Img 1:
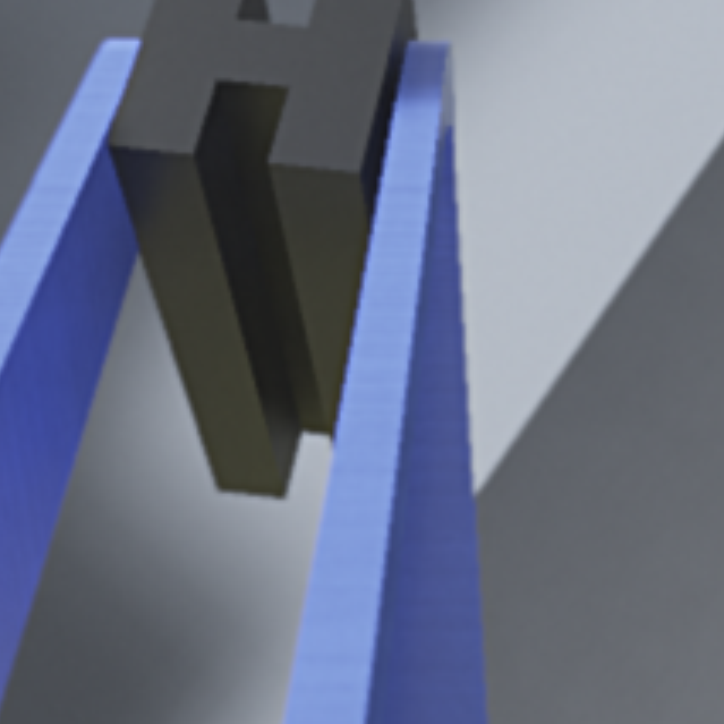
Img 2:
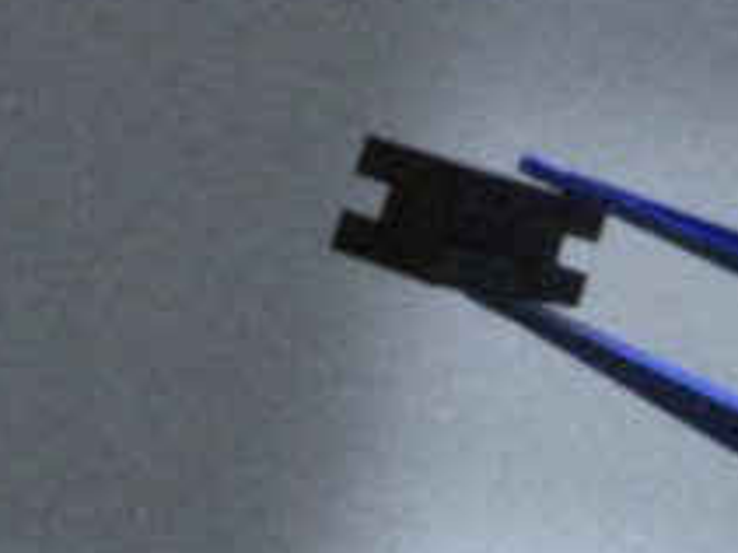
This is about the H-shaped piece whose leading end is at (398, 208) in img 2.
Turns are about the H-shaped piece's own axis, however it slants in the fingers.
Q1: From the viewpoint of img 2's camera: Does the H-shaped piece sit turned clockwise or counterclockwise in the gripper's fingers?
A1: counterclockwise

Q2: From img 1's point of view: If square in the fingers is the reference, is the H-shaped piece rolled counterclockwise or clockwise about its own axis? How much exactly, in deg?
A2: clockwise, 8 deg

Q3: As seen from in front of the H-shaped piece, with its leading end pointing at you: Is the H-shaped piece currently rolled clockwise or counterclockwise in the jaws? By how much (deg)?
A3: counterclockwise, 8 deg
